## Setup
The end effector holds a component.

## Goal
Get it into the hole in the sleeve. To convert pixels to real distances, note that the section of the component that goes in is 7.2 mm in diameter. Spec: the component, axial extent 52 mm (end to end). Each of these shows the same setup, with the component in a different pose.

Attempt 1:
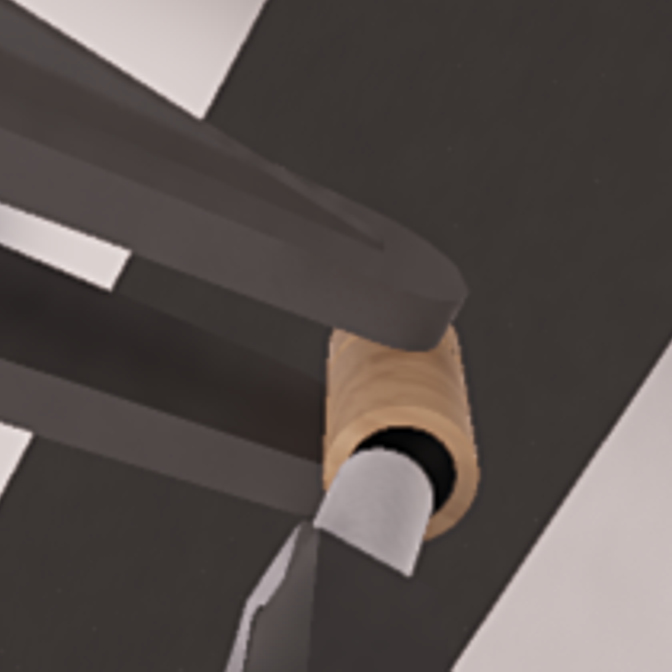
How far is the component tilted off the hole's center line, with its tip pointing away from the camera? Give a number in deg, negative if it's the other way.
0.8
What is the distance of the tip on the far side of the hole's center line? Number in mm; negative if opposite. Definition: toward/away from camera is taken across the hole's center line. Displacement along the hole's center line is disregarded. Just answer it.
-2.2
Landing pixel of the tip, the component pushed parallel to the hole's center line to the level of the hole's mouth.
(381, 450)
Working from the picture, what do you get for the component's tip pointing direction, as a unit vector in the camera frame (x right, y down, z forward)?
[0.19, -0.31, 0.93]

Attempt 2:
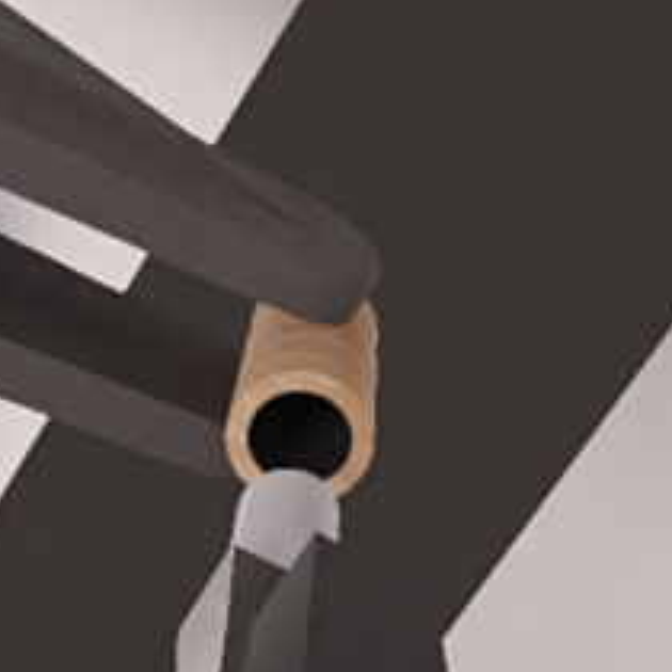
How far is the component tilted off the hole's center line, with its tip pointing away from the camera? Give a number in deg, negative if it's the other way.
0.0
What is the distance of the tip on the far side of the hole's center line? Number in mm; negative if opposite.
0.2
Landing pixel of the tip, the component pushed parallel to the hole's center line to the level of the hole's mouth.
(298, 440)
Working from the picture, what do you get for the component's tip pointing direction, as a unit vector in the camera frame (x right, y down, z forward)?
[0.01, -0.31, 0.95]

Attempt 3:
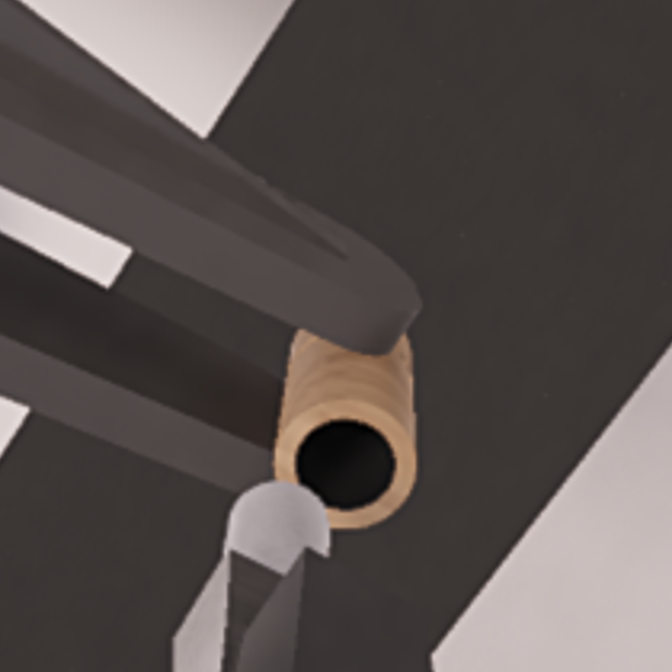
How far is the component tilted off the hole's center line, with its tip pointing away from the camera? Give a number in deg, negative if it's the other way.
1.9
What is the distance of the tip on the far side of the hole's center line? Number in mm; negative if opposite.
-2.4
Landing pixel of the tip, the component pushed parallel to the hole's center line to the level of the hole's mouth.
(292, 433)
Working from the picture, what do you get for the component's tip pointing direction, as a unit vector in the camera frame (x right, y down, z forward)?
[-0.02, -0.26, 0.96]

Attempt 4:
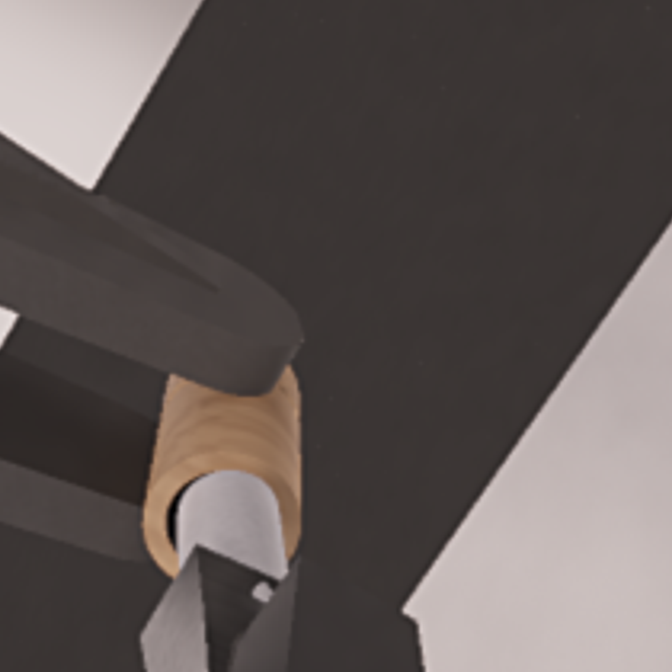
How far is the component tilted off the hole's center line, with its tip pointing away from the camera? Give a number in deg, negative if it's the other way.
0.8
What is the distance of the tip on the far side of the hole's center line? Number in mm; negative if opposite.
-2.4
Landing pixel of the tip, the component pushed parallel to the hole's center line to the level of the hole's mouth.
(229, 494)
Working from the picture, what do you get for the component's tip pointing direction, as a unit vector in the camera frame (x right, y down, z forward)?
[-0.13, -0.29, 0.95]

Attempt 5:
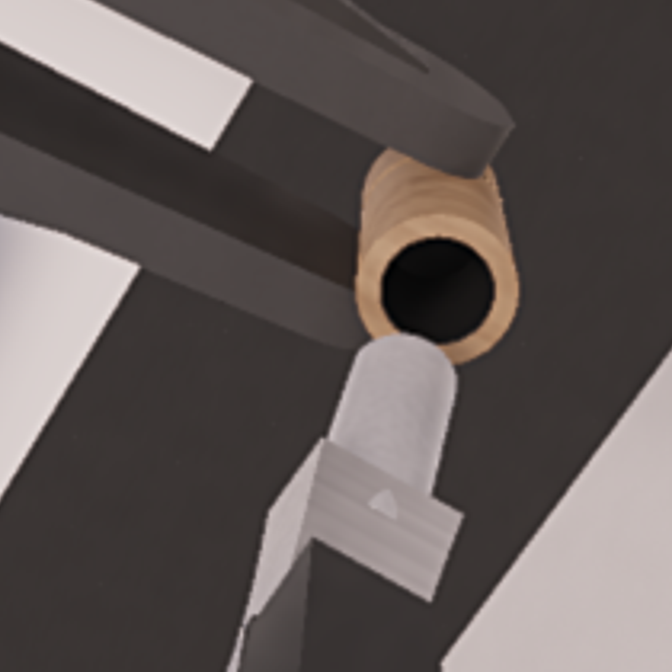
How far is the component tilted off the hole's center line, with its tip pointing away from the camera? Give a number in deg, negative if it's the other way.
-12.9
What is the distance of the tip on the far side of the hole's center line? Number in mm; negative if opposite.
3.5
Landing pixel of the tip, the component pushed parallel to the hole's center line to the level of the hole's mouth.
(404, 337)
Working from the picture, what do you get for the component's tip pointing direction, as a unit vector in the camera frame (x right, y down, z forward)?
[0.19, -0.51, 0.84]

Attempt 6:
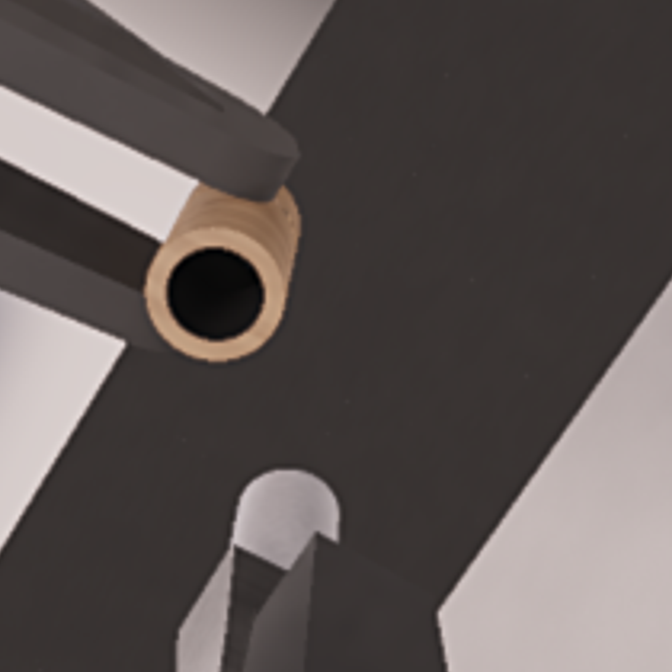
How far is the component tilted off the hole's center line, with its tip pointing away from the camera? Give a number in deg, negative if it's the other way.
-2.9
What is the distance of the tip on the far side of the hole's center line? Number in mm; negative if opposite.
7.3
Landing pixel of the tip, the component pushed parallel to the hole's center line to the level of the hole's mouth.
(305, 399)
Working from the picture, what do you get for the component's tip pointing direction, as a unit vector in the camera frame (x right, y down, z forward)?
[0.01, -0.31, 0.95]
